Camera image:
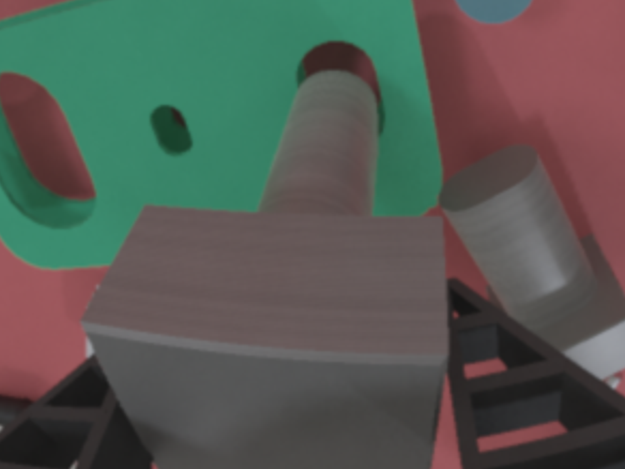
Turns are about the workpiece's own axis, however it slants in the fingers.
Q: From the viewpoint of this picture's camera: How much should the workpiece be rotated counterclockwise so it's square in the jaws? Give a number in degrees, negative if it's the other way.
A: 10
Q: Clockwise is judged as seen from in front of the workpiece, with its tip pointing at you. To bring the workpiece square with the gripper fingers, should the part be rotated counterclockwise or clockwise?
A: Clockwise
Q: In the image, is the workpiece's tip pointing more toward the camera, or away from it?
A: Away
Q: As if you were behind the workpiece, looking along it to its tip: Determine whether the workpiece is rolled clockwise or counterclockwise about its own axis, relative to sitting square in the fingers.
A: Clockwise
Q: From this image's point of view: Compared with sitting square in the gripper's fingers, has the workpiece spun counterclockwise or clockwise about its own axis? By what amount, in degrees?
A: Clockwise, 10°
